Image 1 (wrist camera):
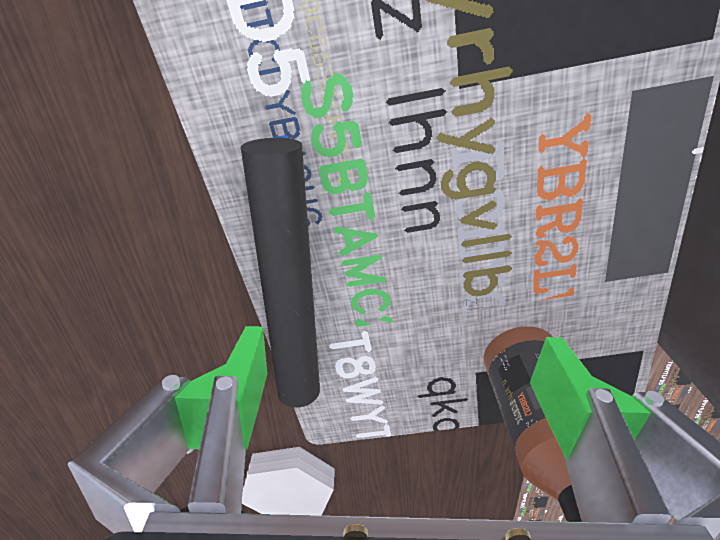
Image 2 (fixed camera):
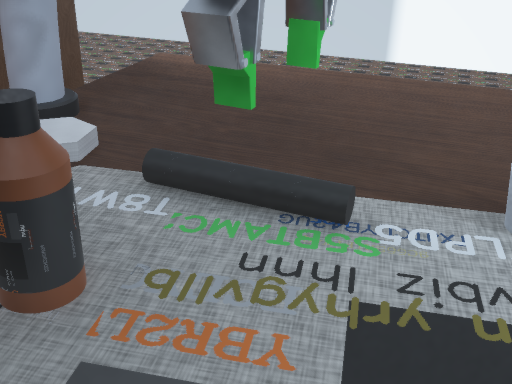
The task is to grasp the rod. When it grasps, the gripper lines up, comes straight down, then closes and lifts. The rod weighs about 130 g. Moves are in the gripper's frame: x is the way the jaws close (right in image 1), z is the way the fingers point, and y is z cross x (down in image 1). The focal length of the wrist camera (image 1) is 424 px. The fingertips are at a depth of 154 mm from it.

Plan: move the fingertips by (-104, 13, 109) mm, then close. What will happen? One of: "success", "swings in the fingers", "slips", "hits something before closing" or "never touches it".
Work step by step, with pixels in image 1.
Open fingertips: (123, 234) and (292, 241)
Their height above the table: 14 mm
Way in: a finger hits the rod at (289, 271).
Answer: hits something before closing
